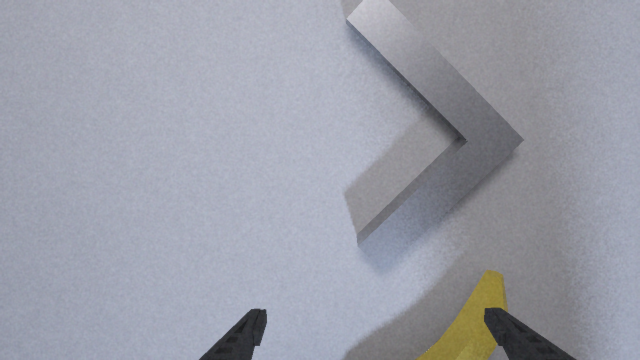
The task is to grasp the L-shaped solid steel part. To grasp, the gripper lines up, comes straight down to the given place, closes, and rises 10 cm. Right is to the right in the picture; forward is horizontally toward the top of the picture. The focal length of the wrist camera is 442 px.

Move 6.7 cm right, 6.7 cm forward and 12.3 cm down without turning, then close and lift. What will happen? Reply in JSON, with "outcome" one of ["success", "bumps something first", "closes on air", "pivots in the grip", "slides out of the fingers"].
{"outcome": "pivots in the grip"}

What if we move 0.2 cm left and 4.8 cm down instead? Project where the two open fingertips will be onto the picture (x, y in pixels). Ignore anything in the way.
(279, 262) and (446, 260)

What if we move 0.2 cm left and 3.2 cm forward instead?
(259, 229) and (486, 226)
